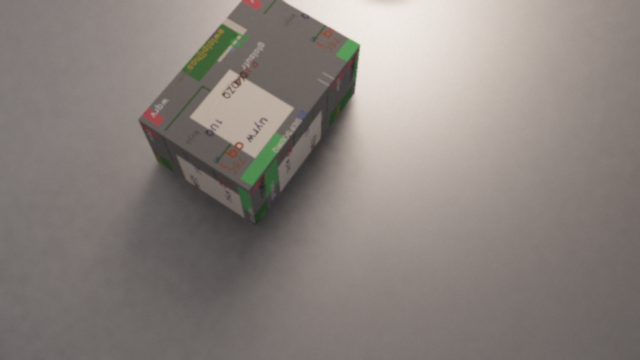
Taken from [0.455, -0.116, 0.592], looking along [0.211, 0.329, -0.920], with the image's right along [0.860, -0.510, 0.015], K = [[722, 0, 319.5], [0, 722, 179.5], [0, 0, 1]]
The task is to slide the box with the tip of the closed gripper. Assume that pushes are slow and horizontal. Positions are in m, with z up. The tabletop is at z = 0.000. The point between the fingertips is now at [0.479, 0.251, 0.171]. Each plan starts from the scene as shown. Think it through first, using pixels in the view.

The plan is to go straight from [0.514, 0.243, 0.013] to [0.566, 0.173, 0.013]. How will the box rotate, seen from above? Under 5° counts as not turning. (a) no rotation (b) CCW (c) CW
Center of mass: [255, 105]
Path: [166, 85] to [253, 118]
The line of the push goes through the center of mass.
That leaves almost no lever to turn it.
Answer: a

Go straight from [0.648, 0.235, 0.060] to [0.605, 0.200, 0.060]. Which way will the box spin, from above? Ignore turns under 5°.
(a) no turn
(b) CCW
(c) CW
Center of mass: [255, 105]
Path: [297, 0] to [274, 49]
The line of the push goes through the center of mass.
That leaves almost no lever to turn it.
Answer: a
